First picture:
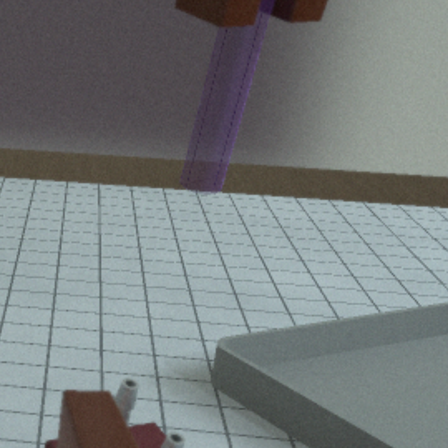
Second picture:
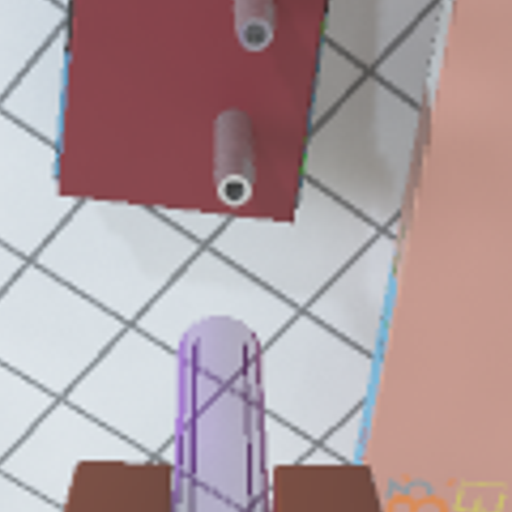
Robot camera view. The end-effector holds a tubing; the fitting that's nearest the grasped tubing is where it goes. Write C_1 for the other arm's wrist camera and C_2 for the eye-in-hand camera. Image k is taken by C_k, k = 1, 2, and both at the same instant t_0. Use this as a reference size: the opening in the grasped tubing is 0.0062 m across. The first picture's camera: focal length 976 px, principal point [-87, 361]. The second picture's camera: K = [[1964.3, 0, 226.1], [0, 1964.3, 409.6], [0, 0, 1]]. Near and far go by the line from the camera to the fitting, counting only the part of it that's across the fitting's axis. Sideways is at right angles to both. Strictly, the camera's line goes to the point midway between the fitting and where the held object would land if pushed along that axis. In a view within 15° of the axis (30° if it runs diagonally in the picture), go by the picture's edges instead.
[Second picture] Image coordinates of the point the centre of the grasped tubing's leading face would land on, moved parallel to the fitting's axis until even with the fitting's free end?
[220, 186]
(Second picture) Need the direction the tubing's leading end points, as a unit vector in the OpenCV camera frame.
[-0.01, -0.47, 0.88]
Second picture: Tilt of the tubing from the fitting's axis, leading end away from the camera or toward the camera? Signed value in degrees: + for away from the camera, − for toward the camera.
-3
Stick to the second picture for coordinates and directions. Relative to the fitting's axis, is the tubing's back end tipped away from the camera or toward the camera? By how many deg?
3° away
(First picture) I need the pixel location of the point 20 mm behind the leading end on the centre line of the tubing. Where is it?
[222, 101]
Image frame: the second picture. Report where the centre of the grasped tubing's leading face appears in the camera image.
[219, 352]
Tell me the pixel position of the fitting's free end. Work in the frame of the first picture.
[130, 383]
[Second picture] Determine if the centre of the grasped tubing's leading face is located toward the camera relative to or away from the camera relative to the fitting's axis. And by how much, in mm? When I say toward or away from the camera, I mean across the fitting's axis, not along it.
0.6 mm toward
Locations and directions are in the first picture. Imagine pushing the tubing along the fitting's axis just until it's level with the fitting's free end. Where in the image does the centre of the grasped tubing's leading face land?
[137, 383]
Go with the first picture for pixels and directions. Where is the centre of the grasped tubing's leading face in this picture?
[200, 186]
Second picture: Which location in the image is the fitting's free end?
[234, 190]
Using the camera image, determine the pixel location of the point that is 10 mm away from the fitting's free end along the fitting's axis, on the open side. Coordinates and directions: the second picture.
[235, 214]
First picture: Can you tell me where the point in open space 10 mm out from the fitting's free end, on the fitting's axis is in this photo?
[139, 353]
